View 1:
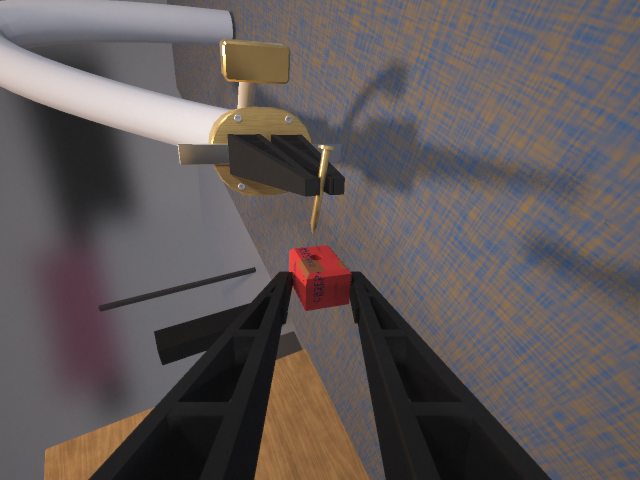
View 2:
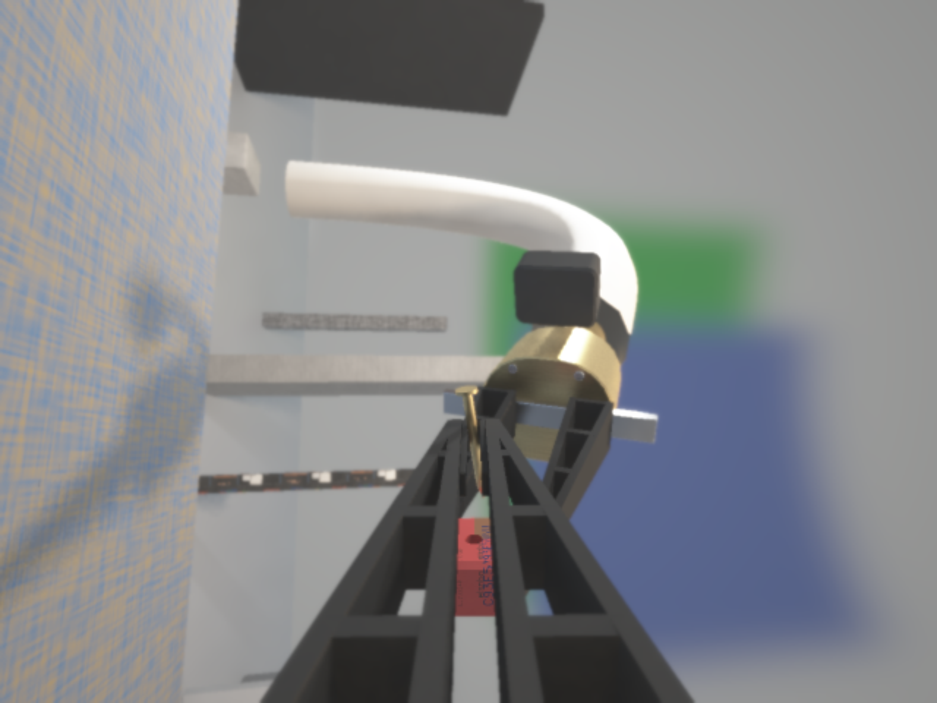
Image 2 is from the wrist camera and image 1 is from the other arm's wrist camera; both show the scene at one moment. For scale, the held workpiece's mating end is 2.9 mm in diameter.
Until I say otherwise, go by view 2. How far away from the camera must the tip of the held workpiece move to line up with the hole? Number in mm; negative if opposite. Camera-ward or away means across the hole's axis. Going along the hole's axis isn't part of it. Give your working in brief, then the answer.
View 2: tip at (483, 497), hole at (473, 539)
View 1: tip at (312, 234), hole at (316, 257)
Let g be the gap along the axis, d the offset away from view 2's camera, and s the offset to the right in view 2
s ≈ 3.0 mm
In view 2 it looks 11.6 mm out along the axis: 0.86 g + 0.52 d - 0.01 s = 11.6
In view 1 it looks 9.1 mm out along the axis: 0.9 g - 0.42 d - 0.14 s = 9.1
Solving: g = 11.9 mm, d = 2.7 mm
Answer: -2.7
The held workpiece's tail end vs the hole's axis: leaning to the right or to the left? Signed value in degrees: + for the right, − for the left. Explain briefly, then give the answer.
Tip at (483, 497)
30 mm back along its center line: (468, 402)
If it were straight, that would be at (482, 400)
The difference has a component of 14.6 px to the left
At about 3.48 px/mm, that's 14.6 / 3.48 = 4.2 mm
Its tail end leans asin(4.2 / 30) = 8° that way, so its tip points to the right
Answer: -8
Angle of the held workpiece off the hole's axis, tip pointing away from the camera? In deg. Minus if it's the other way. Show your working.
If it were straight, the held workpiece would be seen about 63° from end-on
It's seen about 61° from end-on
Its tail end leans 63 - 61 = 2° nearer to the camera, so its tip points further from the camera
Answer: 2
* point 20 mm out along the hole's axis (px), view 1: (318, 212)
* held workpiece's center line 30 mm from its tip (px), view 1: (325, 157)
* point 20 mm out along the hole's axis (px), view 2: (473, 475)
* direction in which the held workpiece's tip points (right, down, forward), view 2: [0.15, 0.97, 0.21]
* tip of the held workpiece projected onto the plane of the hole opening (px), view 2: (483, 534)
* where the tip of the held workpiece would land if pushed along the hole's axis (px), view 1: (311, 261)
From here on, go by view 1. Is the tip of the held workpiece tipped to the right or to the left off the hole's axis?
left
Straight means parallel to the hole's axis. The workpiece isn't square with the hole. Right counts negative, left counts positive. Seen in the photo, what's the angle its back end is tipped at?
-7°
